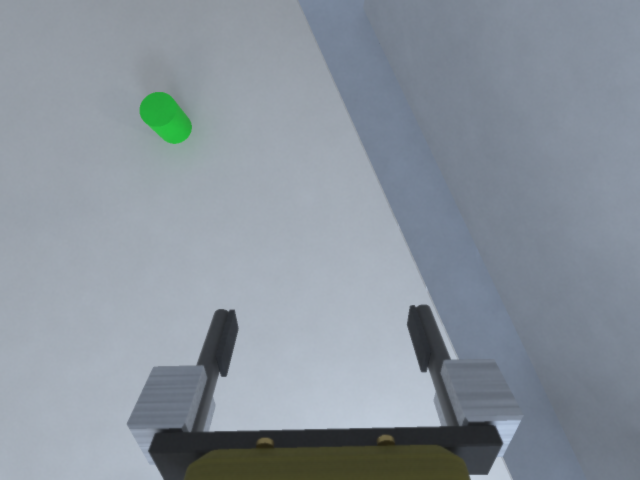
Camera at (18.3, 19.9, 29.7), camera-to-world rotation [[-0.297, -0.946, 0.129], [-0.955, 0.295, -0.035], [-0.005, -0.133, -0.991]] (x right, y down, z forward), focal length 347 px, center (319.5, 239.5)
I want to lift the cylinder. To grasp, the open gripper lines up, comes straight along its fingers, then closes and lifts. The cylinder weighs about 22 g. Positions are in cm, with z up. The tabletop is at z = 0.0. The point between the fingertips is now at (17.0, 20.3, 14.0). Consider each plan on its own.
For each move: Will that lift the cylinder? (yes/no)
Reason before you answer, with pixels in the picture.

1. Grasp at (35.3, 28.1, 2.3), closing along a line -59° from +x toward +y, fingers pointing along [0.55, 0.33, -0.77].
Open fingertips: (136, 152) and (200, 88)
Their height above the table: 2.3 cm
Way in: clear.
The fingers overlap it by 1.4 cm from their tips.
Width at the pads: 2.9 cm
Once gripped, the pads press on it about 5° from head-on.
Weight: about 22 g
Center of mass: (167, 119)
The pads can hold that.
Answer: yes

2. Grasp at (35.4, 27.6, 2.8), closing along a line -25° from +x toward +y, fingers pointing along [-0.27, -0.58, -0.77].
Open fingertips: (162, 158) and (179, 72)
Their height above the table: 2.8 cm
Way in: clear.
The fingers overlap it by 1.2 cm from their tips.
Width at the pads: 2.9 cm
Once gripped, the pads press on it head-on.
Weight: about 22 g
Center of mass: (167, 119)
The pads can hold that.
Answer: yes

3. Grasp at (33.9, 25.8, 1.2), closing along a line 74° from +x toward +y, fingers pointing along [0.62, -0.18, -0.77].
Open fingertips: (159, 133) and (246, 131)
Their height above the table: 1.2 cm
Way in: a finger hits the cylinder at (153, 129).
Answer: no

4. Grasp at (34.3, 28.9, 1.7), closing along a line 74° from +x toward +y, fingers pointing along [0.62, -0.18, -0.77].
Open fingertips: (120, 138) and (209, 136)
Their height above the table: 1.7 cm
Way in: clear.
The fingers overlap it by 0.5 cm from their tips.
They only catch its edge, so the first finger pushes it aside.
Answer: no

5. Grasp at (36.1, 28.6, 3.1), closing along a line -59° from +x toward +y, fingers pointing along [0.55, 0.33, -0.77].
Open fingertips: (121, 141) and (187, 76)
Their height above the table: 3.1 cm
Way in: clear.
The fingers overlap it by 0.8 cm from their tips.
Width at the pads: 2.9 cm
Once gripped, the pads press on it head-on.
Weight: about 22 g
Center of mass: (167, 119)
The pads can hold that.
Answer: yes

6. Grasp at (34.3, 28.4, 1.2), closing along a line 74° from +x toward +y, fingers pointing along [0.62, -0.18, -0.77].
Open fingertips: (129, 138) and (217, 136)
Their height above the table: 1.2 cm
Way in: clear.
The fingers overlap it by 0.8 cm from their tips.
They only catch its edge, so the first finger pushes it aside.
Answer: no
